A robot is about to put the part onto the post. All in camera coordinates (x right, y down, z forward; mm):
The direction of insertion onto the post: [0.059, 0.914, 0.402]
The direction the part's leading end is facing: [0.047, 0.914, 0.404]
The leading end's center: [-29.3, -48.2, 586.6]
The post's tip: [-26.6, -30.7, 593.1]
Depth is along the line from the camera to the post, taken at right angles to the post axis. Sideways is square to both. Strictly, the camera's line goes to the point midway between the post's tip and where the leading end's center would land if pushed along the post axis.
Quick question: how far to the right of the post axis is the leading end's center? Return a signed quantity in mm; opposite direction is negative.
-1.5

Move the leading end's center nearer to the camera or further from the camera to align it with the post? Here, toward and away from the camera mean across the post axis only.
nearer

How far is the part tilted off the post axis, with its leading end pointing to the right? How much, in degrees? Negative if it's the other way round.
-0.7
